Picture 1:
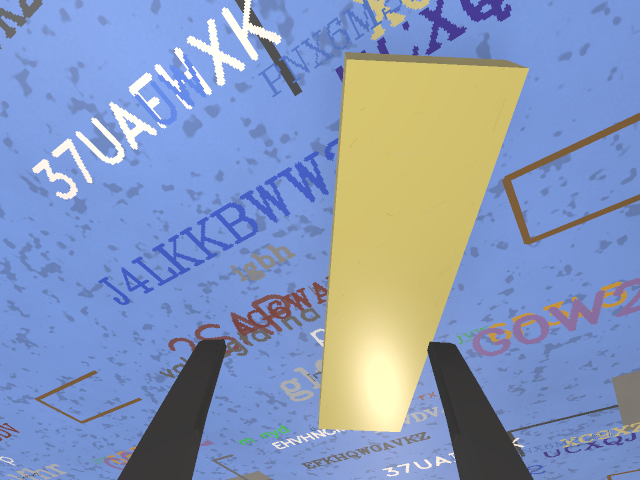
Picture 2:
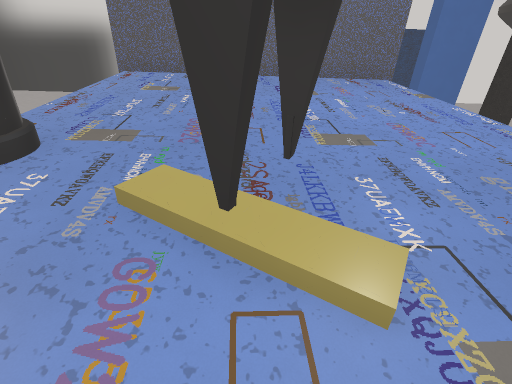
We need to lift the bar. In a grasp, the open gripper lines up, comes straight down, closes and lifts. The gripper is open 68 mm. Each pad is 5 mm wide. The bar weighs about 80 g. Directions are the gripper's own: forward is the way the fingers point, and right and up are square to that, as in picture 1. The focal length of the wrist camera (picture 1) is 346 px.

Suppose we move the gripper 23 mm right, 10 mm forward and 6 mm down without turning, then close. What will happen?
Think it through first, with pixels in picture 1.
Open fingertips: [297, 332] and [482, 335]
Their height above the table: 16 mm
Way in: clear.
Between the pads: nothing. They close 4 mm short of it.
Answer: The fingers miss it, and close on air.
